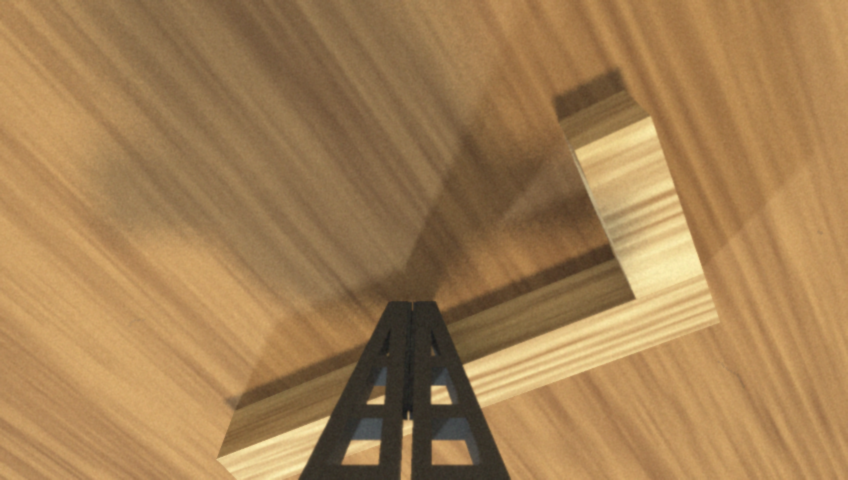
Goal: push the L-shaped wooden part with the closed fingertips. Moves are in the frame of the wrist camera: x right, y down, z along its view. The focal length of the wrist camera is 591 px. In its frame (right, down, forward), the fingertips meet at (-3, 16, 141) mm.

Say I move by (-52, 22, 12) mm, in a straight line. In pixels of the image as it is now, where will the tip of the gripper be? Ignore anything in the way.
(211, 387)

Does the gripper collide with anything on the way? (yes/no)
no

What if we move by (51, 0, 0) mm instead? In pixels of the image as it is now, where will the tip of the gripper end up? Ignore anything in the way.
(626, 308)

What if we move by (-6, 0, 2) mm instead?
(388, 307)
